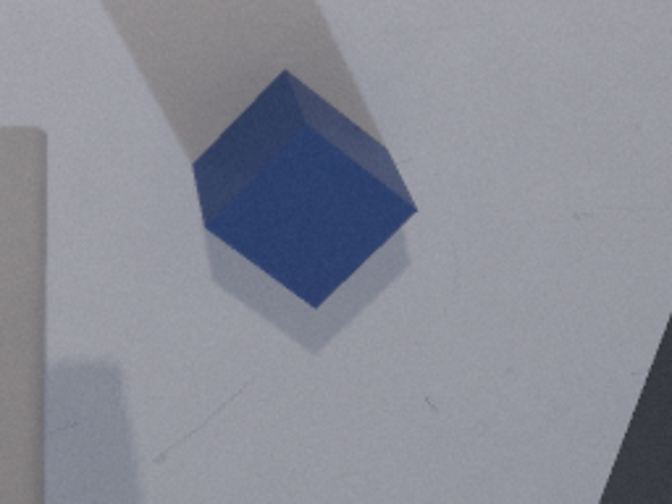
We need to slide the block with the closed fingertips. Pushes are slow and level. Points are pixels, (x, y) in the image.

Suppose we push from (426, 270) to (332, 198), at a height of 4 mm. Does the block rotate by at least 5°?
No
